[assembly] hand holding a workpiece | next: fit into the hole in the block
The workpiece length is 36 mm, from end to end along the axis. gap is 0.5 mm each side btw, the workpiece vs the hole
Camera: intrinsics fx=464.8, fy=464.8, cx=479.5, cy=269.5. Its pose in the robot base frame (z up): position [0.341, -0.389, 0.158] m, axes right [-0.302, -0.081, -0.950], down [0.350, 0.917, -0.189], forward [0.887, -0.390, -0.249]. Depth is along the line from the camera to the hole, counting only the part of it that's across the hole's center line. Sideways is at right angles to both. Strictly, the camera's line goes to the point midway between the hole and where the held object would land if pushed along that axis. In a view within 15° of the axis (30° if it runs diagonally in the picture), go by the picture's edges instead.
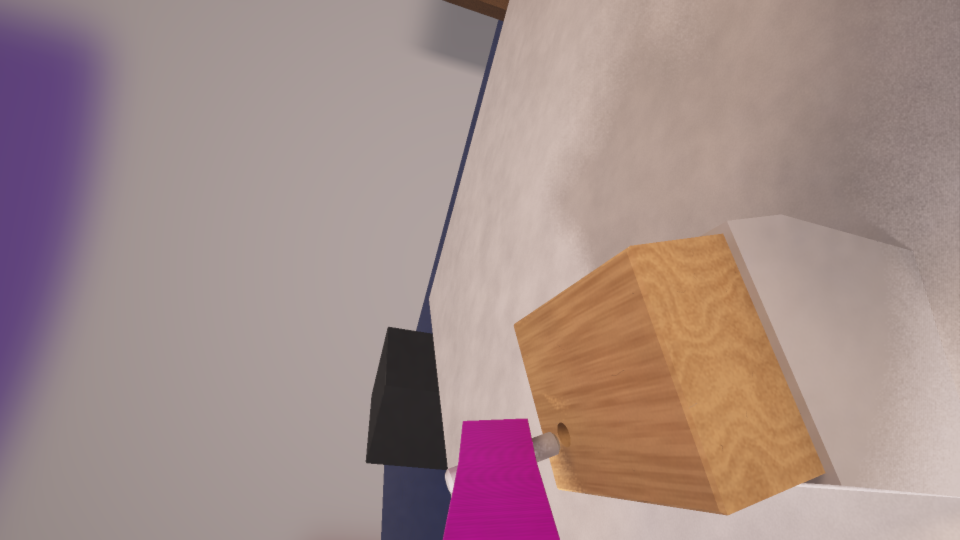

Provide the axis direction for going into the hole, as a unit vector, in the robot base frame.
[0.00, -0.33, -0.94]
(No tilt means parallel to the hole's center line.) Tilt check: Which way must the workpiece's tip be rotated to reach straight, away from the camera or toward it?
The tip must be rotated 5.2° away from the camera.
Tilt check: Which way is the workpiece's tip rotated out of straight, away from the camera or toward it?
The tip is rotated 5.2° toward the camera.
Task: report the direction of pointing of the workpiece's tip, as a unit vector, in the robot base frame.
[-0.08, -0.39, -0.92]
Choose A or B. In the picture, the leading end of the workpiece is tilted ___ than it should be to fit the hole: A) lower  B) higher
B
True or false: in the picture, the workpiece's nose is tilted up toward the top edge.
True
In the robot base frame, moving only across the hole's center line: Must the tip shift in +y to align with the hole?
no
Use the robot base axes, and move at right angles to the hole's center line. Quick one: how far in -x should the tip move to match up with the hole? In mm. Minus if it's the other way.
-5
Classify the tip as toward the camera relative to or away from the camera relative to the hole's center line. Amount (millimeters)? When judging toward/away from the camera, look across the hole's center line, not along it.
toward, 5 mm
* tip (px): (556, 441)
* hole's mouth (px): (563, 434)
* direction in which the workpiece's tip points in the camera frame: [0.93, -0.22, 0.31]
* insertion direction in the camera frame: [0.92, -0.12, 0.36]
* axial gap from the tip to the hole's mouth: 6 mm
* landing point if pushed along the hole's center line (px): (571, 437)
